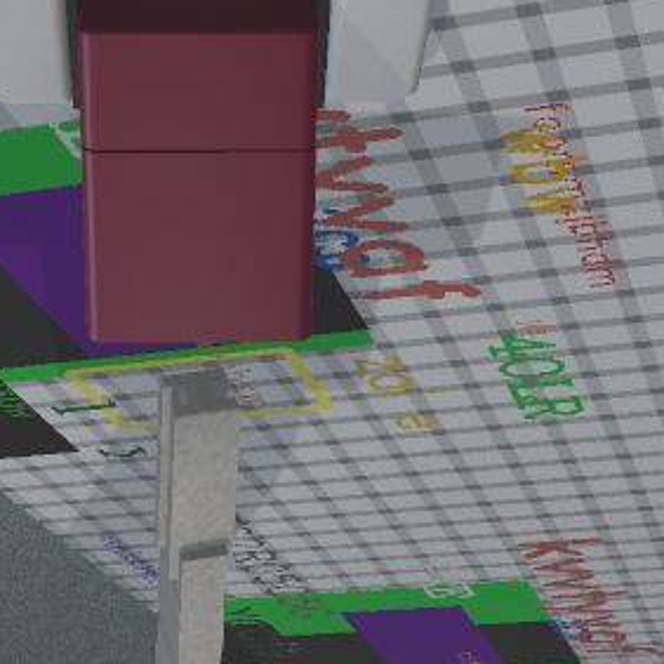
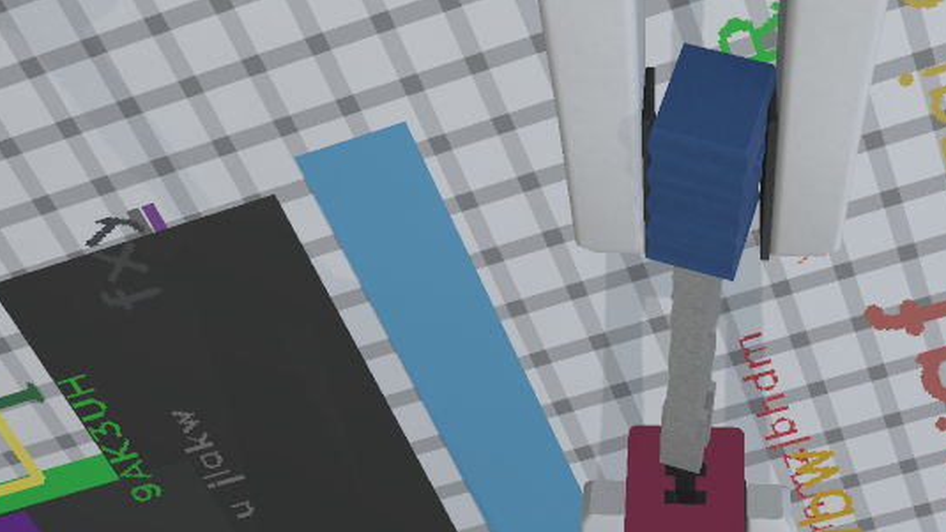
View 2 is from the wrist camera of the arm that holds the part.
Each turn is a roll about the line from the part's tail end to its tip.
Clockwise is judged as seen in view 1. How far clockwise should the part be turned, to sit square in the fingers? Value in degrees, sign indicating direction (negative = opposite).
15
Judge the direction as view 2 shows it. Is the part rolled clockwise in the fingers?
Yes
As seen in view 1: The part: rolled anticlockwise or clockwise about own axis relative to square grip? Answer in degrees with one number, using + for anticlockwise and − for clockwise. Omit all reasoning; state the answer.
15
